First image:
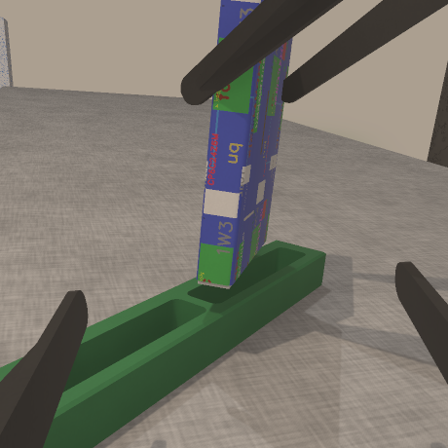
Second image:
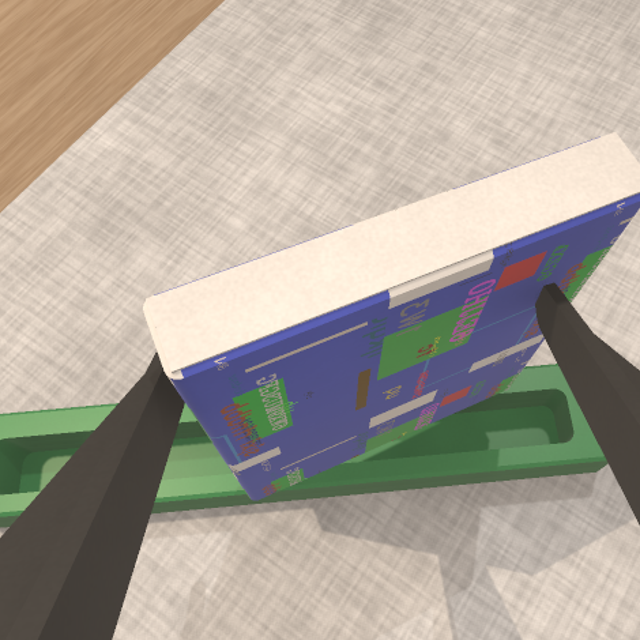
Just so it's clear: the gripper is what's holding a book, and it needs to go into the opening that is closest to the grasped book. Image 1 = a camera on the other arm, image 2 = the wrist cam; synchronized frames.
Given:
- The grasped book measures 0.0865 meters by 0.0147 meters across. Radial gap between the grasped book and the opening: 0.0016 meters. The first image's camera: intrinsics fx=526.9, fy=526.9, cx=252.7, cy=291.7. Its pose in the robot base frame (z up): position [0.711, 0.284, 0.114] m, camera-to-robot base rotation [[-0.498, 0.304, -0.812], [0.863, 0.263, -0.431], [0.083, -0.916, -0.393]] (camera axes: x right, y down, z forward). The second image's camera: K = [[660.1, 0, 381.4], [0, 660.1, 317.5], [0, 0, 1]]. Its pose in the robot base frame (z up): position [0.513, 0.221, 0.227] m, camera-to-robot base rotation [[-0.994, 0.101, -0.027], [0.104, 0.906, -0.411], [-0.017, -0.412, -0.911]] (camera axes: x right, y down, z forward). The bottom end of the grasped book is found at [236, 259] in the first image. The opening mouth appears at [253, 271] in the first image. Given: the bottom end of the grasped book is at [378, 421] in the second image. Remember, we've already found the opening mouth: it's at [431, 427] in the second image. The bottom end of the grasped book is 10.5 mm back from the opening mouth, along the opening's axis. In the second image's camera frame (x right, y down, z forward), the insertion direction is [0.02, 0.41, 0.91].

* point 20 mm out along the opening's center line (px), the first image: [256, 232]
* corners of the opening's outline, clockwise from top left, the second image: [290, 412], [564, 387], [576, 441], [291, 468]
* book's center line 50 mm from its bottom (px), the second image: [390, 362]
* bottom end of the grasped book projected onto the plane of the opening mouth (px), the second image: [378, 430]
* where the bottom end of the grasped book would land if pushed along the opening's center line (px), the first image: [234, 280]

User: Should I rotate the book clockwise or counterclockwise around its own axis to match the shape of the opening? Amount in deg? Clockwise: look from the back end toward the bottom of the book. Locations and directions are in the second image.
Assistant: clockwise, 20°

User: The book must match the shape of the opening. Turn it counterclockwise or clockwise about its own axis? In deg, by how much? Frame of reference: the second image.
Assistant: clockwise, 20°

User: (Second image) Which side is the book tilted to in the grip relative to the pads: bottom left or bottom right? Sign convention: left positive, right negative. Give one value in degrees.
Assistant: 5

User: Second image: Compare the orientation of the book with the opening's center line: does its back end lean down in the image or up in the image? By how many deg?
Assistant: up, 1°

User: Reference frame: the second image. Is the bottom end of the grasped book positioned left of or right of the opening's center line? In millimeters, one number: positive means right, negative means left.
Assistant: -16.7

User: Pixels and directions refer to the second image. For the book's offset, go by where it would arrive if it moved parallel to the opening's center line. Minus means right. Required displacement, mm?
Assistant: -16.7 mm

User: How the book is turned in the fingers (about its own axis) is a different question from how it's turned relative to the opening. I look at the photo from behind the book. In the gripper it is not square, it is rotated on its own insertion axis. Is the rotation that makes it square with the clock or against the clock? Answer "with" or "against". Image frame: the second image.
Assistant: with
